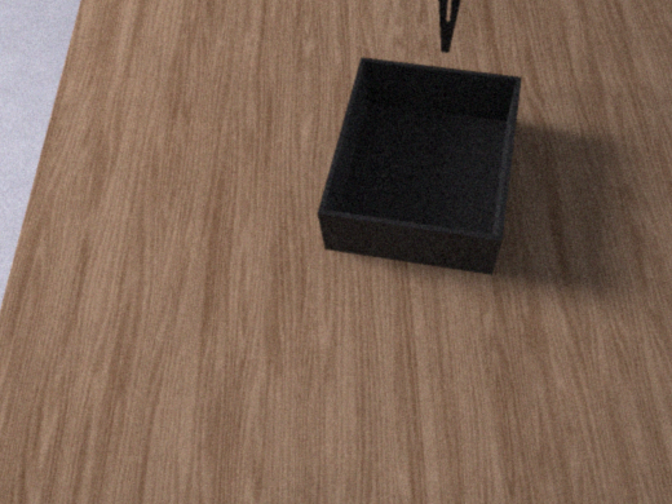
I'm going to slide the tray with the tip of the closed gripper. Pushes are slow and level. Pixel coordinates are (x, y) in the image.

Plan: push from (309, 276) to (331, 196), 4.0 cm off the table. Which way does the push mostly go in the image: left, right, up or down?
up

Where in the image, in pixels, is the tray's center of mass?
(424, 168)

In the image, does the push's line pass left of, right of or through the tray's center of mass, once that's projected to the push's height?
Left of it

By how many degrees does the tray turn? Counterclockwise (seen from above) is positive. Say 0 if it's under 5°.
-8
